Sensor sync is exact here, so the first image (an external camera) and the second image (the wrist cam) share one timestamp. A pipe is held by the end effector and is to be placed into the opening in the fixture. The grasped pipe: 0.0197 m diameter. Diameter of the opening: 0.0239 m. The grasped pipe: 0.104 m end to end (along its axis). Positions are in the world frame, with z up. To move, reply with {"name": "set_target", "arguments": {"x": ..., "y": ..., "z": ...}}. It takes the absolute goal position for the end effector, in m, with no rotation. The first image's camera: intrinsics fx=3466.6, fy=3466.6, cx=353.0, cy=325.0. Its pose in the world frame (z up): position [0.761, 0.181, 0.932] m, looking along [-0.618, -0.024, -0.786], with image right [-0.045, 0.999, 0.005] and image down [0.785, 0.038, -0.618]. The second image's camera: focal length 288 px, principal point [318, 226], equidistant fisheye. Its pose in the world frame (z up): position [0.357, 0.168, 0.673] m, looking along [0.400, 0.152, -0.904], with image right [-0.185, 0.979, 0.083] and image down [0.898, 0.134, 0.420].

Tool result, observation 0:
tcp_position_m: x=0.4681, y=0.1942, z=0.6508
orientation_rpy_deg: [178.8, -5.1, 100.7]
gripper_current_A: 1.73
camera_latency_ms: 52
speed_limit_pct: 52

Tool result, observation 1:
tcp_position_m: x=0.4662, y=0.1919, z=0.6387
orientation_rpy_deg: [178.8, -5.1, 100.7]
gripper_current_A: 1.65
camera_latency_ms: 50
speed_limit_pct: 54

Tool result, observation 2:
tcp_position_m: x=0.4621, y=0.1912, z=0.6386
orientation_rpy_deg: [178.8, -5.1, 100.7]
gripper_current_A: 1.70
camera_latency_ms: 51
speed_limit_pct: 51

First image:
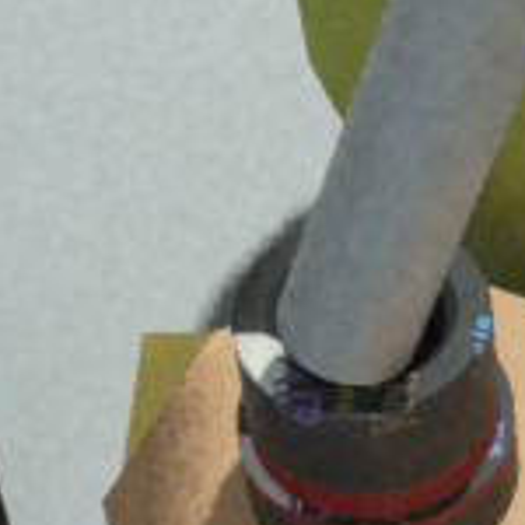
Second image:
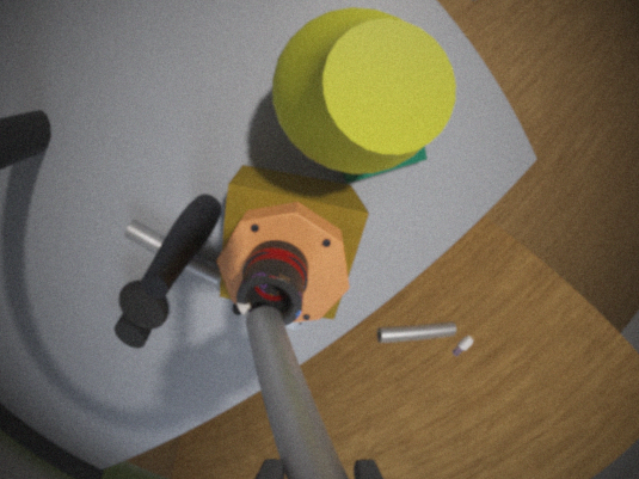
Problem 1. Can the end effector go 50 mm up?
{"name": "set_target", "arguments": {"x": 0.4621, "y": 0.1912, "z": 0.6886}}

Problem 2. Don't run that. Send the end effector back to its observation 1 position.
{"name": "set_target", "arguments": {"x": 0.4662, "y": 0.1919, "z": 0.6387}}

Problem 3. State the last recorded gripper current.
1.70 A

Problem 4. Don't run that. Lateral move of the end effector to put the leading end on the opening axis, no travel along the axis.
{"name": "set_target", "arguments": {"x": 0.4545, "y": 0.1925, "z": 0.6387}}
